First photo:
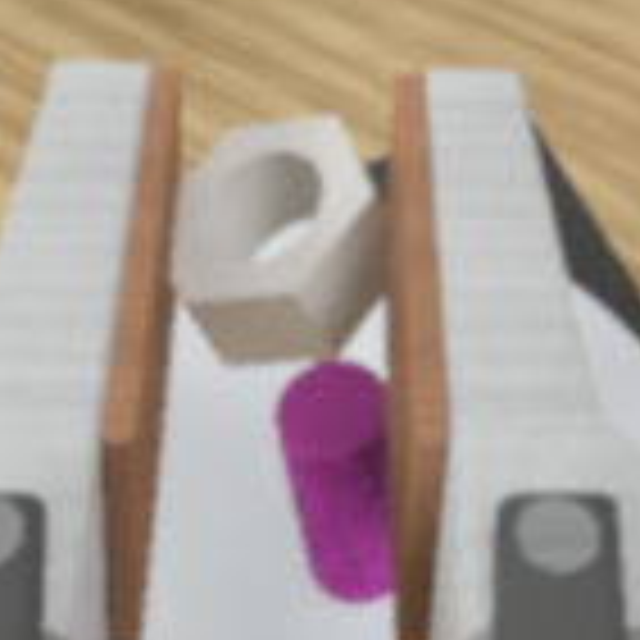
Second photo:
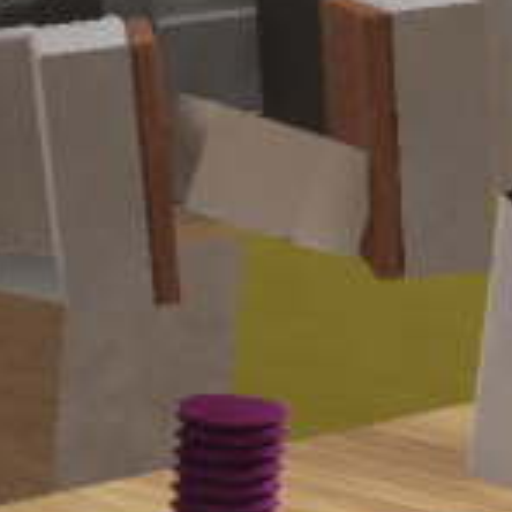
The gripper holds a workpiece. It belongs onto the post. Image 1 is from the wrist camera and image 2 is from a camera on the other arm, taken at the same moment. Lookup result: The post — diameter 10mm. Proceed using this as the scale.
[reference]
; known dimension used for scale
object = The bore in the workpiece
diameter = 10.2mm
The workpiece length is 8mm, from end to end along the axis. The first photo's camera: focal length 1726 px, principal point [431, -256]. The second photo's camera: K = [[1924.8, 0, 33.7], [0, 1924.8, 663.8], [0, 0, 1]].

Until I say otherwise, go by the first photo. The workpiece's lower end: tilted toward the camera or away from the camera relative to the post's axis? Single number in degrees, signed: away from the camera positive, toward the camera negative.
1

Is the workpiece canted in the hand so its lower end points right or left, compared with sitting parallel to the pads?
right

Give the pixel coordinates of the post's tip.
[331, 404]

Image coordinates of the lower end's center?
[303, 274]

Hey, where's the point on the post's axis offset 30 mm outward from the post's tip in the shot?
[275, 135]

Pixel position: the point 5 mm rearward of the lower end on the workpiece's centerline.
[278, 234]

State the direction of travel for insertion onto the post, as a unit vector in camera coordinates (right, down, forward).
[0.11, 0.85, 0.52]

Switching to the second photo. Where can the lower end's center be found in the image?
[250, 225]

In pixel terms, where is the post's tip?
[233, 404]

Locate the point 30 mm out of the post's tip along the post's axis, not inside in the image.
[266, 45]

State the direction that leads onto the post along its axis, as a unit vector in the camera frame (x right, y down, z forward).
[-0.06, 0.94, 0.33]

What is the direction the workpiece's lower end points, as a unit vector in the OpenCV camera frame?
[-0.29, 0.92, 0.27]

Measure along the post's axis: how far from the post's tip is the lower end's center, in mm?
15.4 mm

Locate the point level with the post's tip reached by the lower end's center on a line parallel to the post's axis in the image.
[233, 404]

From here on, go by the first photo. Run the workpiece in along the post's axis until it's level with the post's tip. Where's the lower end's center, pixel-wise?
[330, 404]
